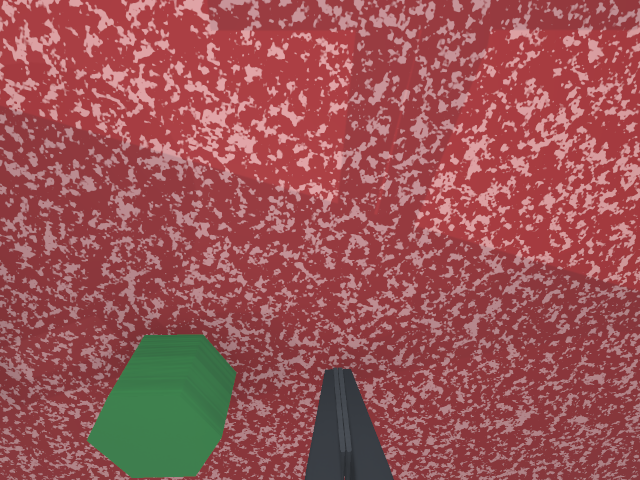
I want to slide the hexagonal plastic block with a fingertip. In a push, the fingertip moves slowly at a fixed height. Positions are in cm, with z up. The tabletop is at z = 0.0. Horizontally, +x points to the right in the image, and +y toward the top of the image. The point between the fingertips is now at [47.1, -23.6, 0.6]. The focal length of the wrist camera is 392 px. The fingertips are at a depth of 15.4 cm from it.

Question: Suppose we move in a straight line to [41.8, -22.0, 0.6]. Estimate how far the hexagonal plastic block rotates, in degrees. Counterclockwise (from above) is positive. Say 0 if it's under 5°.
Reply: 23
